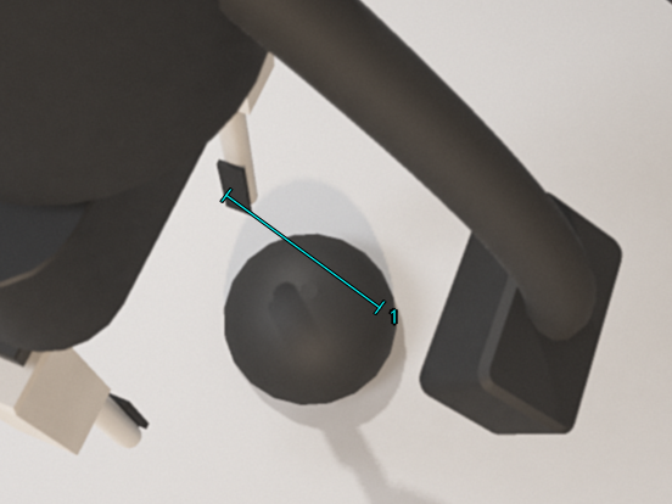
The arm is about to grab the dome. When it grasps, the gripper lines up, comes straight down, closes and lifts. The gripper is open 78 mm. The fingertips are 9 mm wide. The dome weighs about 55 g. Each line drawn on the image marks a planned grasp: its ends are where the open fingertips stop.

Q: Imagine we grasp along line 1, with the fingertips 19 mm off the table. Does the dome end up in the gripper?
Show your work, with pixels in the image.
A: Open fingertips: (226, 195) and (379, 307)
Way in: a finger hits the dome at (375, 312).
Answer: No
